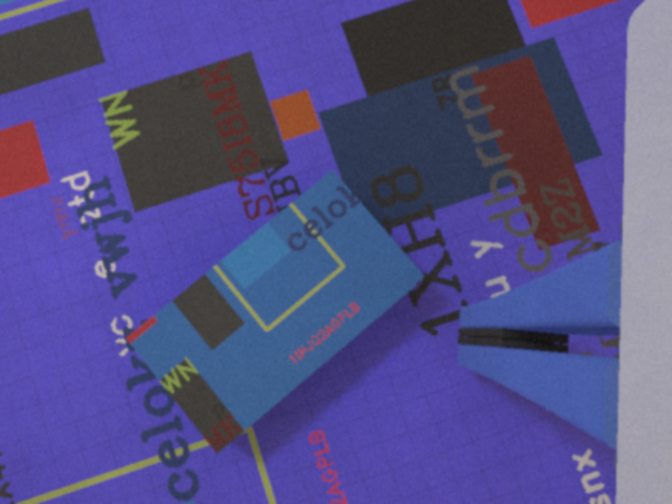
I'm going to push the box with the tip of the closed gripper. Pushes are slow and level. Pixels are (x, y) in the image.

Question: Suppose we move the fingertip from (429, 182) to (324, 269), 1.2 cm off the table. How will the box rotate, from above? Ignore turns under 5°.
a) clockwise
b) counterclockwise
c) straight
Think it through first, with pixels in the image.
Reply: In the image, it goes mostly left.
The center of mass is at (277, 308).
The push's line passes through the center of mass.
Pushing left, through the center of mass, slides it with almost no turn.
Answer: c
